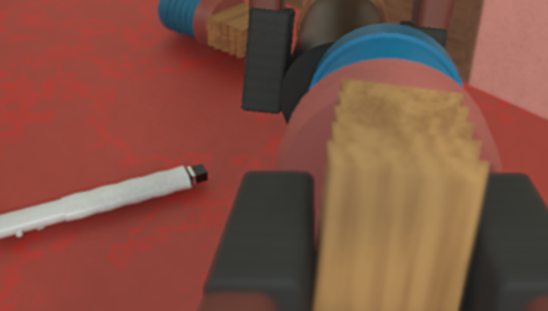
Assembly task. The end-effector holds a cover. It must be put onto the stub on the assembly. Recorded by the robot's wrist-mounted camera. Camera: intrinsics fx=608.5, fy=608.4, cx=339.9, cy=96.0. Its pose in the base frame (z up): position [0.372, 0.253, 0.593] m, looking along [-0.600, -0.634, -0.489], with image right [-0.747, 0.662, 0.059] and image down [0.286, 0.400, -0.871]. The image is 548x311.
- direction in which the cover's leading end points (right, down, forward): [0.07, -0.34, 0.94]

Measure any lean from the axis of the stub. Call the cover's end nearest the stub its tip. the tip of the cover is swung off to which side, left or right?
right

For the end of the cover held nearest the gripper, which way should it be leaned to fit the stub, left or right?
right
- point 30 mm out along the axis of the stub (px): x=338, y=161
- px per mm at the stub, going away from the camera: 4.5

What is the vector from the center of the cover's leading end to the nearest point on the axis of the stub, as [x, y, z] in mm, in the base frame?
[7.1, -6.1, -1.9]
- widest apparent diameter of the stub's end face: 121 px
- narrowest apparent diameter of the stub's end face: 113 px

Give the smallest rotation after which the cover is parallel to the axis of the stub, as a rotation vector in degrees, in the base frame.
[0, -1, 3]
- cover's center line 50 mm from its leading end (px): x=386, y=223
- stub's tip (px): x=340, y=100
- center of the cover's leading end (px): x=385, y=96
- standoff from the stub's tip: 1.0 mm

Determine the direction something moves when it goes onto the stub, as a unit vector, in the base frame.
[-0.67, -0.72, -0.17]
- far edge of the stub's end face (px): x=345, y=155
